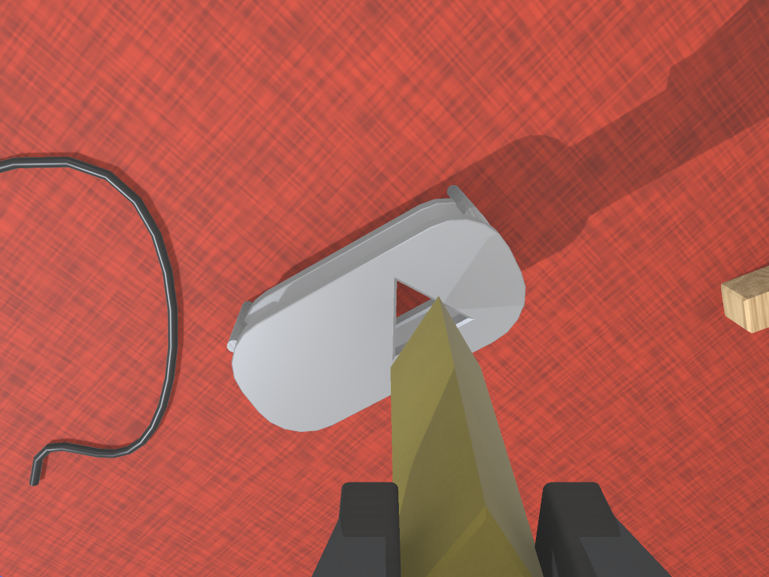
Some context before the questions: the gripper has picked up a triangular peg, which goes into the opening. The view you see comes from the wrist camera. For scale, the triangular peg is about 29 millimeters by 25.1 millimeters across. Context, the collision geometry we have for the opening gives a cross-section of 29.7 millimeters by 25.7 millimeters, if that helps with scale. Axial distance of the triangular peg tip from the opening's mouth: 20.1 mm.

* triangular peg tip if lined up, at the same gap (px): [429, 348]

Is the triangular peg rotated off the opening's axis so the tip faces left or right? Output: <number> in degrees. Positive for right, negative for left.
4

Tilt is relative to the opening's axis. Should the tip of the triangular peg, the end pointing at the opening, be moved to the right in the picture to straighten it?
No
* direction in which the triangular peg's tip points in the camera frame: [0.00, -0.39, 0.92]

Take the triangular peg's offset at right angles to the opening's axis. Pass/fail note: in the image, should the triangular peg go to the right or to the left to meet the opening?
To the left

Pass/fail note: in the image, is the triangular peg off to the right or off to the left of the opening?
Off to the right

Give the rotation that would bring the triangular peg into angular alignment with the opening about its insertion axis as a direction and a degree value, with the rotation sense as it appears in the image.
anticlockwise 29 deg

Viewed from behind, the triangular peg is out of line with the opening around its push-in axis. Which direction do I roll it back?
Counterclockwise

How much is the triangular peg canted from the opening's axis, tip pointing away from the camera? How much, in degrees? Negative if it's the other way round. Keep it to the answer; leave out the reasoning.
1

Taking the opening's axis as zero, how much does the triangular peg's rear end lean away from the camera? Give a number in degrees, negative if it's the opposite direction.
-1
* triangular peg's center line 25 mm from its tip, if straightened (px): [450, 386]
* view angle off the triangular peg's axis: 29°
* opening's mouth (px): [420, 320]

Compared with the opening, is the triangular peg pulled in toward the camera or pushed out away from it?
Pulled in
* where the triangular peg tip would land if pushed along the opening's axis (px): [427, 315]
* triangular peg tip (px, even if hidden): [436, 342]
